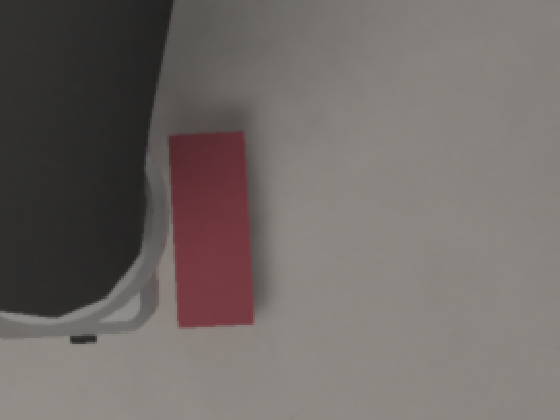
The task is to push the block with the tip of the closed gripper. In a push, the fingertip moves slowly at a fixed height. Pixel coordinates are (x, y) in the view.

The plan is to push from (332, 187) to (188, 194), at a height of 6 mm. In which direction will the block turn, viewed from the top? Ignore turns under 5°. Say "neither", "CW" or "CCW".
CCW
